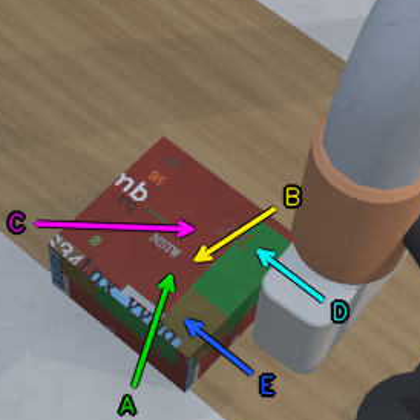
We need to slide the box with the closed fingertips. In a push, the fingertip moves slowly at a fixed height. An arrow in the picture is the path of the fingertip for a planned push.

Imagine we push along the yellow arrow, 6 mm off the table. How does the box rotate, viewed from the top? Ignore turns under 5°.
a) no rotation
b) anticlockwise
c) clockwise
a
